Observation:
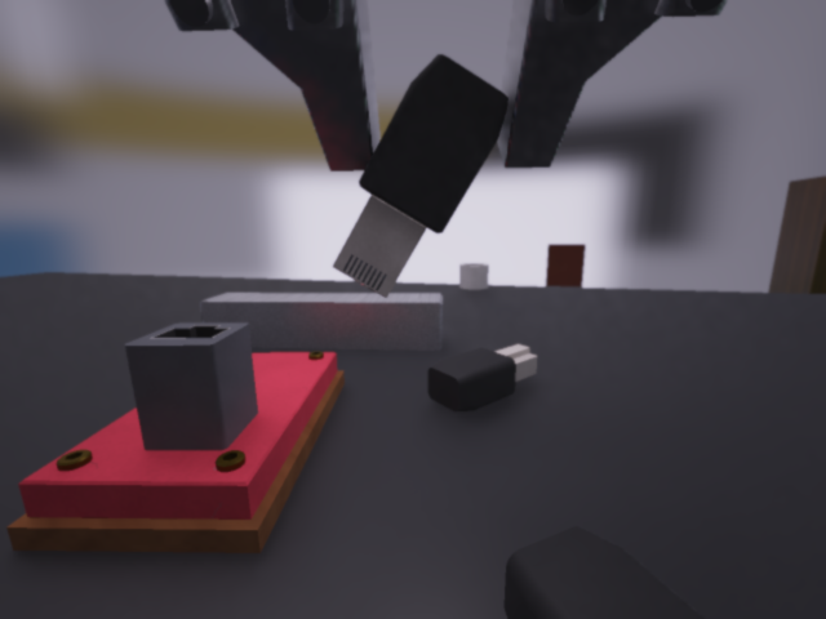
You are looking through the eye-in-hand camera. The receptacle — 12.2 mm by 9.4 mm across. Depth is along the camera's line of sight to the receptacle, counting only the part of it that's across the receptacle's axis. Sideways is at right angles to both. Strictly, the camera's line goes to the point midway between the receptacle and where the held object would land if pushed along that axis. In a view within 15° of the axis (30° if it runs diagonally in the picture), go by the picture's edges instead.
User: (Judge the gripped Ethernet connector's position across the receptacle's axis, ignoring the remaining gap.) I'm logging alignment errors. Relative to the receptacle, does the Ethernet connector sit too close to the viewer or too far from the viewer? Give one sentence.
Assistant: It sits too close to the viewer.

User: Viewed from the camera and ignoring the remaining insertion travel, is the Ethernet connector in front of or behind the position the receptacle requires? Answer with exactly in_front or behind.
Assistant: in_front

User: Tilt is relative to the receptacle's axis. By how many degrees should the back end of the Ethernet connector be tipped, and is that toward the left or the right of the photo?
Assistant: 29°, toward the left.

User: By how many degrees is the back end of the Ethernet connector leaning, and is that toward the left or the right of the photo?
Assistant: 29°, toward the right.

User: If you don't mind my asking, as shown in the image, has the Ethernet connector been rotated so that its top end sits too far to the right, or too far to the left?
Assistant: Its top end sits 29° too far to the right.

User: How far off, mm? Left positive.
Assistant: -32.7 mm

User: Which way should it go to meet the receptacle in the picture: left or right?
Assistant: Left

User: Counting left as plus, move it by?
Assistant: 32.7 mm
